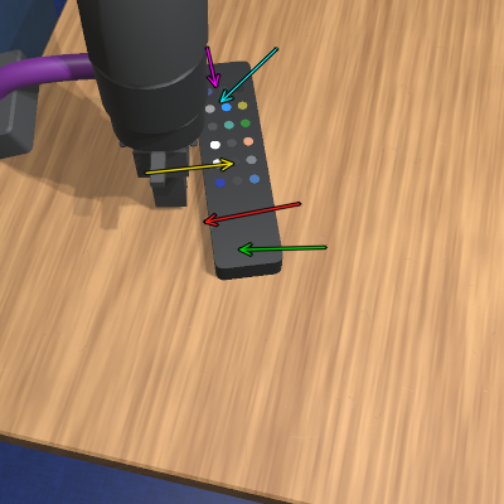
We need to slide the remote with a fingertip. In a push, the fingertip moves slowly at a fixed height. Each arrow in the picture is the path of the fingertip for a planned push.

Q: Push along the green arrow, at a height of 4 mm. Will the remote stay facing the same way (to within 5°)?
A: No.

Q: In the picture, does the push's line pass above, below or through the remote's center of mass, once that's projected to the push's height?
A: Below it

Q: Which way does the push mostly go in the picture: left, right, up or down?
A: left
